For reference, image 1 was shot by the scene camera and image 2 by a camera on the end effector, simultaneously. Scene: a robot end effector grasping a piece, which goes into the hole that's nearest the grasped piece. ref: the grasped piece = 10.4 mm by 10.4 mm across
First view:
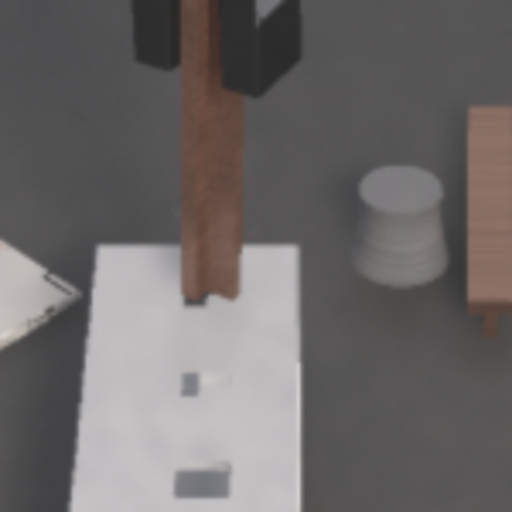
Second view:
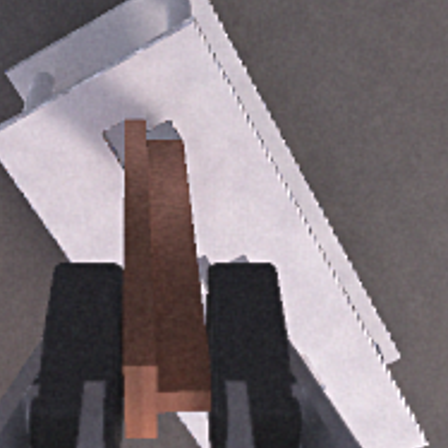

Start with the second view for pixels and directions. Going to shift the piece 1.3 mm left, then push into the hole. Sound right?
No. Turn the piece 30° counterclockwise, as seen from its back end. Then make that move, and push it straight in.
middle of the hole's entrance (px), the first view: (210, 288)
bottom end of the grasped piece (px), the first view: (215, 289)
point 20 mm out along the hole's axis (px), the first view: (207, 210)
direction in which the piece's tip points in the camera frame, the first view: [0.04, 0.84, 0.54]
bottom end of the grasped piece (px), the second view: (154, 147)
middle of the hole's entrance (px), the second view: (146, 145)
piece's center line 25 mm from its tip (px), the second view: (157, 209)
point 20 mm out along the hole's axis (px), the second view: (144, 195)
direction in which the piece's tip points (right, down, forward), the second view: [-0.03, -0.53, 0.85]
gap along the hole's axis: 0.3 mm
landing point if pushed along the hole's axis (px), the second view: (154, 146)
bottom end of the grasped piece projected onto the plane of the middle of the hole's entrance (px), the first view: (215, 291)
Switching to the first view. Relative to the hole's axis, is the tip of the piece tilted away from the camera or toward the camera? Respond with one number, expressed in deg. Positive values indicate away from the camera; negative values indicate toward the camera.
0
